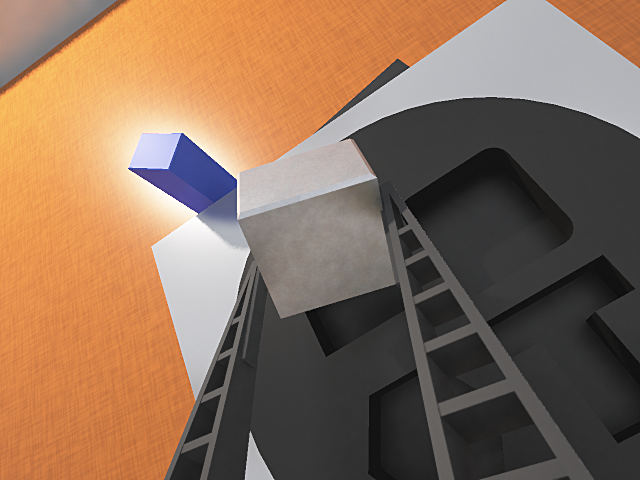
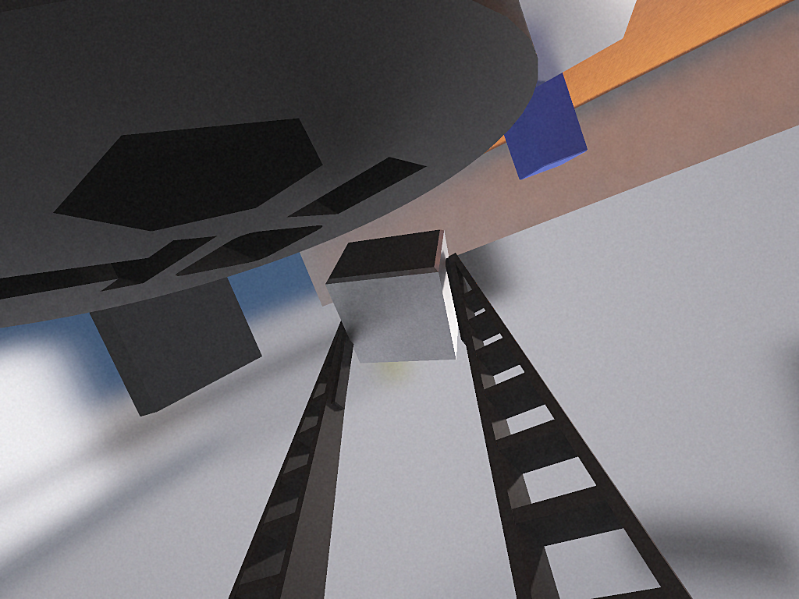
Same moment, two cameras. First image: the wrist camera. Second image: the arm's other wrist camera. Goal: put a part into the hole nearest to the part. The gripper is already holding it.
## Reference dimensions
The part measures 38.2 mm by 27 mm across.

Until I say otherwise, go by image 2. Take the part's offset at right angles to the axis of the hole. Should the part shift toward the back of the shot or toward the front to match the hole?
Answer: Toward the front

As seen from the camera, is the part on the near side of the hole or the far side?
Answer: far

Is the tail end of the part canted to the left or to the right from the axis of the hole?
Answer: left

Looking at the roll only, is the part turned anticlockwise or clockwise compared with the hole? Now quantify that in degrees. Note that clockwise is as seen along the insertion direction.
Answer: clockwise, 7°

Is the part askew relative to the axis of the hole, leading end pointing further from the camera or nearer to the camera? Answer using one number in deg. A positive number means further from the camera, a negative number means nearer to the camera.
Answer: -30

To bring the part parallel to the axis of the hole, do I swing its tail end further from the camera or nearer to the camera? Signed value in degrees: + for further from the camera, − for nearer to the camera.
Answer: -30

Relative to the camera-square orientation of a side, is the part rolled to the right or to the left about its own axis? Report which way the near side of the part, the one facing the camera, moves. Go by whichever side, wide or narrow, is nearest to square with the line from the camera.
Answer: left
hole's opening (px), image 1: [353, 296]
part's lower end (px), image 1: [331, 277]
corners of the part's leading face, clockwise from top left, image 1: [278, 269], [371, 241], [392, 285], [285, 317]
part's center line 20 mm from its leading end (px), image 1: [317, 231]
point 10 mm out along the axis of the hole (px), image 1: [345, 290]
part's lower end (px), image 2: [386, 253]
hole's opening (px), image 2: [358, 191]
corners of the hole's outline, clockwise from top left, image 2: [286, 217], [389, 156], [427, 166], [337, 214]
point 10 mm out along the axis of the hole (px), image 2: [369, 219]
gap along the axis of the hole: 0.022 m
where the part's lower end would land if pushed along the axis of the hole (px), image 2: [361, 191]
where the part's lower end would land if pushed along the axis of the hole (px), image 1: [351, 292]

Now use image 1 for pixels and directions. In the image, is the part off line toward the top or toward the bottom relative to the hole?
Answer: Toward the top

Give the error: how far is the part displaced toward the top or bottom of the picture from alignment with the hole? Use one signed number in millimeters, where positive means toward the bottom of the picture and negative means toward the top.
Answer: -2 mm
